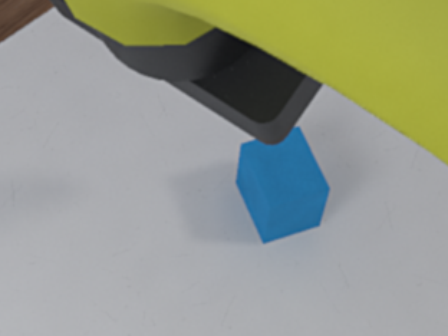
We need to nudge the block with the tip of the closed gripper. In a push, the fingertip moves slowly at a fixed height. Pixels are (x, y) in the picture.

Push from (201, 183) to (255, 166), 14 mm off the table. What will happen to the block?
It slides, and turns clockwise by about 20° (seen from above).
